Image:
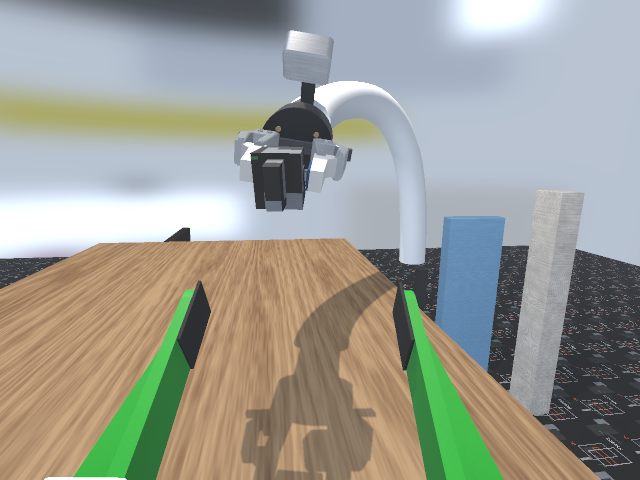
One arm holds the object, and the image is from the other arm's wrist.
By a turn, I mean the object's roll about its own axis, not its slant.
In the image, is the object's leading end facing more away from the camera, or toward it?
Toward
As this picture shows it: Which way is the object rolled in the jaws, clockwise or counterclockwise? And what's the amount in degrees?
Counterclockwise, 9 degrees
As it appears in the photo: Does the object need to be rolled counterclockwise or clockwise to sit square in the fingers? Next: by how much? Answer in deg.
Clockwise, 9 degrees
